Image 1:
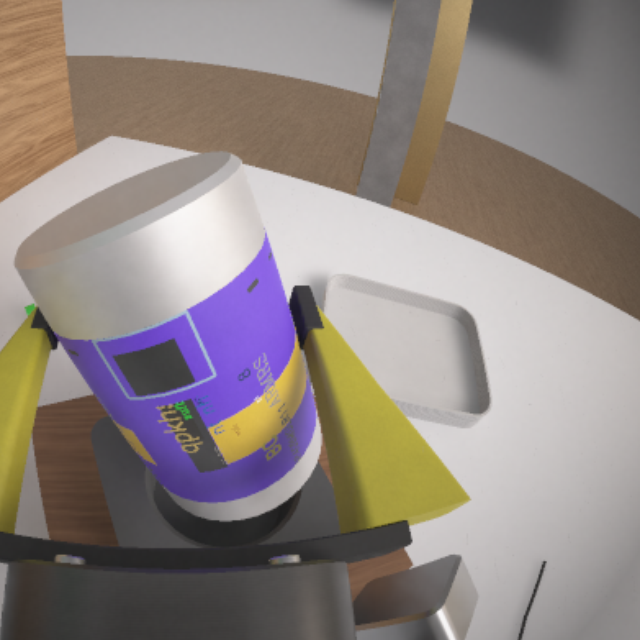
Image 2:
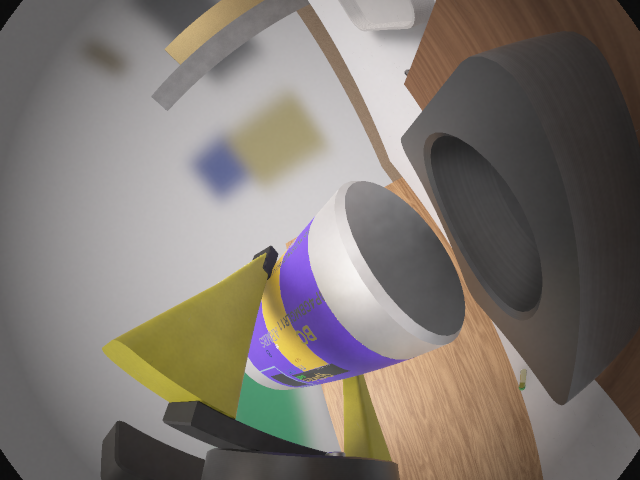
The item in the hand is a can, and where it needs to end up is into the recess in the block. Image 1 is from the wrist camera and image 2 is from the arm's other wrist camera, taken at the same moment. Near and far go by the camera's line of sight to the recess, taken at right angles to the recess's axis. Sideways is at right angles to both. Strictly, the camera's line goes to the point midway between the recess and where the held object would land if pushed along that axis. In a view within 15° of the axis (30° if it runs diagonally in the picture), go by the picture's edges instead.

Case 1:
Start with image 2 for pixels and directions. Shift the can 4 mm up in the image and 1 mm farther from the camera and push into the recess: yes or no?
No. That move goes the wrong way. Swing the can's rear end 7° up in the image and 27° closer to the camera, pivoting on its leading end. Move the can 4 mm down in the image and 1 mm farther from the camera. Then guide it straight in.
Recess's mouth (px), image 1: [225, 474]
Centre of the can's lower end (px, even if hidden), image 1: [240, 450]
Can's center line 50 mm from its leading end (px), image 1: [195, 357]
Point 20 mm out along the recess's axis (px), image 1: [230, 457]
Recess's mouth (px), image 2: [475, 229]
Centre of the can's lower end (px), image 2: [416, 249]
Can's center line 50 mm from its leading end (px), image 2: [329, 309]
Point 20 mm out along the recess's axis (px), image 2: [426, 257]
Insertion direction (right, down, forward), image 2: [0.84, -0.47, -0.25]
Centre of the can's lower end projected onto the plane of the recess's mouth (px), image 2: [470, 218]
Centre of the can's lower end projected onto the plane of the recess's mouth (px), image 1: [233, 469]

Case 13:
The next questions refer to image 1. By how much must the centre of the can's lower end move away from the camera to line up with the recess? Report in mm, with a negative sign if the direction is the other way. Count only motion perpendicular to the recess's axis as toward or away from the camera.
-3

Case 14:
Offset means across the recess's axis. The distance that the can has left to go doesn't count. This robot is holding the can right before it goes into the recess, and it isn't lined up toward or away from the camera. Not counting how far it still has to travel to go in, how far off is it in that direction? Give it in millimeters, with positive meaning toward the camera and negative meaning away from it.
-3 mm
